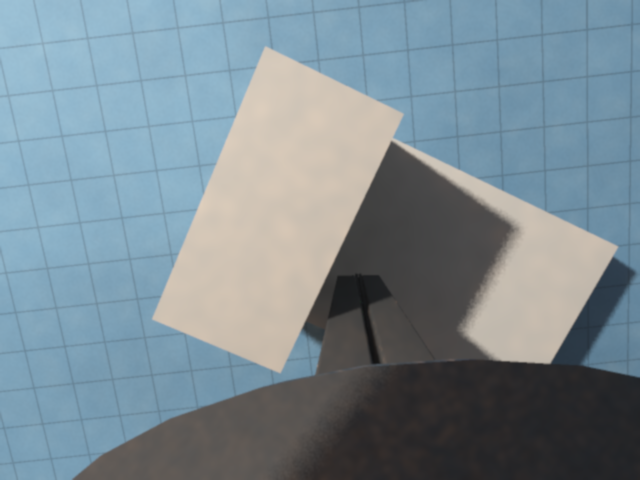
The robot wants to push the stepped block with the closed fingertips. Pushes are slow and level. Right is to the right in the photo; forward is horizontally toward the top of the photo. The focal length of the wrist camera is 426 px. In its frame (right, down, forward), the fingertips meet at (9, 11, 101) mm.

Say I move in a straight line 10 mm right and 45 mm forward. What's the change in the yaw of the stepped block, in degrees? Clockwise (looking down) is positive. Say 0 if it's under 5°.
0

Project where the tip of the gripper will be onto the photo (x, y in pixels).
(408, 86)

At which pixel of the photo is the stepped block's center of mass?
(362, 240)

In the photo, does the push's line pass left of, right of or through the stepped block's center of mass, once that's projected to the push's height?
Through it

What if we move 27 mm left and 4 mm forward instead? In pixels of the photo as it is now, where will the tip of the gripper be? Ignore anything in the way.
(243, 268)

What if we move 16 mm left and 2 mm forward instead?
(289, 276)

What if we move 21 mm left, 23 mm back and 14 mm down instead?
(274, 354)

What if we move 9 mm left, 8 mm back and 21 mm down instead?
(316, 292)

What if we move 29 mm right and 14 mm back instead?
(475, 343)

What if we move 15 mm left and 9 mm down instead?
(294, 276)
